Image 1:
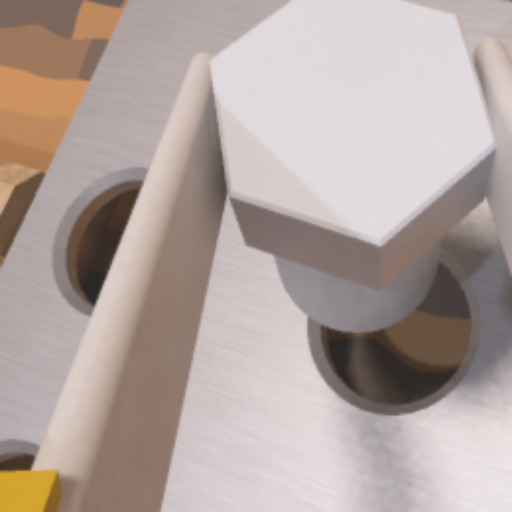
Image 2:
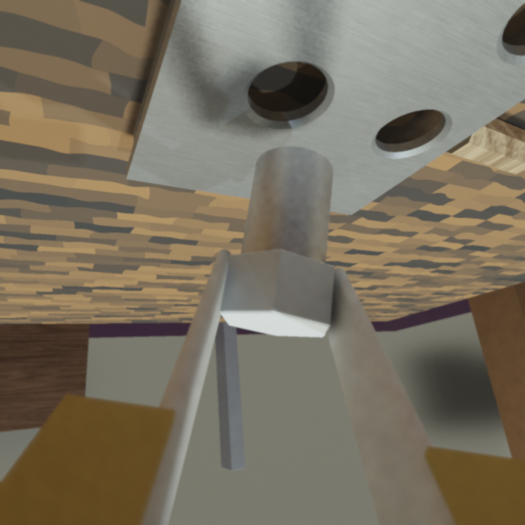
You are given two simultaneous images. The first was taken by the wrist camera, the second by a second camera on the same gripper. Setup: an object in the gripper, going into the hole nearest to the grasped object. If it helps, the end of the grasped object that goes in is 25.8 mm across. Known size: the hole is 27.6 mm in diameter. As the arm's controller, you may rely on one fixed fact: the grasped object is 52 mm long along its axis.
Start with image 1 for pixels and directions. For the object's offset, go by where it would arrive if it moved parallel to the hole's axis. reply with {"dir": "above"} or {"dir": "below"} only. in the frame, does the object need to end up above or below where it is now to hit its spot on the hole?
{"dir": "below"}
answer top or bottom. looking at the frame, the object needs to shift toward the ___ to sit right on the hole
bottom
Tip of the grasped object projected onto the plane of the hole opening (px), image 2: [285, 109]
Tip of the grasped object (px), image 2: [294, 170]
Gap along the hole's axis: 25.0 mm
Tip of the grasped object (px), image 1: [356, 250]
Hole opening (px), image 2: [288, 99]
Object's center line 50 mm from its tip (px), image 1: [349, 106]
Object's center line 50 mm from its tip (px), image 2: [275, 319]
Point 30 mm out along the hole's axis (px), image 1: [350, 274]
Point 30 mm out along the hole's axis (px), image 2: [299, 175]
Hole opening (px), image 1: [392, 320]
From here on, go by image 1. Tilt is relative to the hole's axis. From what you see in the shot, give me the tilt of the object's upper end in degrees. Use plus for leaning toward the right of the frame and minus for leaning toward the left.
13°
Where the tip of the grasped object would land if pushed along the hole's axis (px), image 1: [390, 291]
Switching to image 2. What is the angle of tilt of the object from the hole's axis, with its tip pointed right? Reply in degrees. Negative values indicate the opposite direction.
13
